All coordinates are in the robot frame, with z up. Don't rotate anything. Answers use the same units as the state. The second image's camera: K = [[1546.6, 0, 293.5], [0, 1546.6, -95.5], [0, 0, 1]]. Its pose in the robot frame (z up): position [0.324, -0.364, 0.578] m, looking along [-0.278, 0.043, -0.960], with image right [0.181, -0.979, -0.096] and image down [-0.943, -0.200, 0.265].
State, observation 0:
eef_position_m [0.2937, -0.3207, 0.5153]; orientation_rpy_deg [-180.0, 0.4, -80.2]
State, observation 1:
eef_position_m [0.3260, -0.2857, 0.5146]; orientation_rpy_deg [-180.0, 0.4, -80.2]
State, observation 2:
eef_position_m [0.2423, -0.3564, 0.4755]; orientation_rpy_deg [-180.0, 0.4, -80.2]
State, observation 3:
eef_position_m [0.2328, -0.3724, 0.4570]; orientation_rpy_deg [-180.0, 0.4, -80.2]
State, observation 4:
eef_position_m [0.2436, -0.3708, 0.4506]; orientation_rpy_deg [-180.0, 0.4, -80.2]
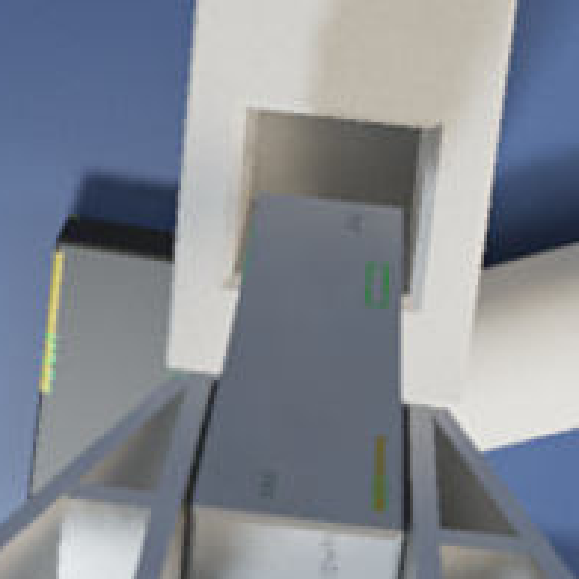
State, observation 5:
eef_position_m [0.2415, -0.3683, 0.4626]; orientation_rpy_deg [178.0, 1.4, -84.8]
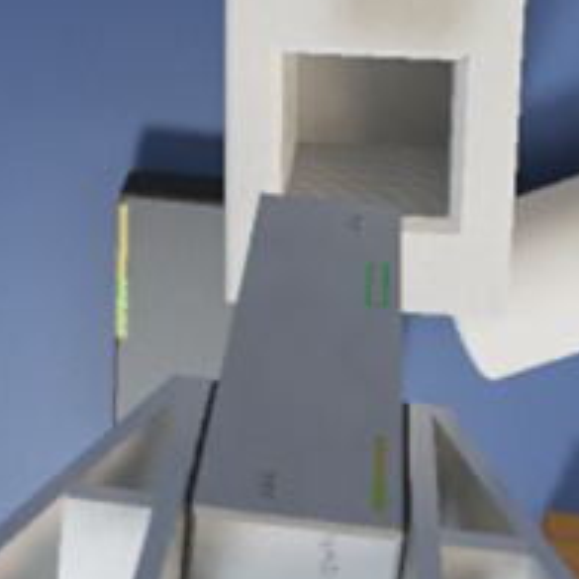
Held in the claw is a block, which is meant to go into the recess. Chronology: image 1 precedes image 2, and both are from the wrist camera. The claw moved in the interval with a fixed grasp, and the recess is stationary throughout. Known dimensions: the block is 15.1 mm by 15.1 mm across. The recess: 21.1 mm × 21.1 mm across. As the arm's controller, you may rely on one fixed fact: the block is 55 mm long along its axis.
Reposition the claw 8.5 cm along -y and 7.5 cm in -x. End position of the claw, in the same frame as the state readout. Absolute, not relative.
[0.1665, -0.4533, 0.4626]
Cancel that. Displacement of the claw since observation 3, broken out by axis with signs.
[0.0087, 0.0041, 0.0056]
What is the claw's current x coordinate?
0.2415 m
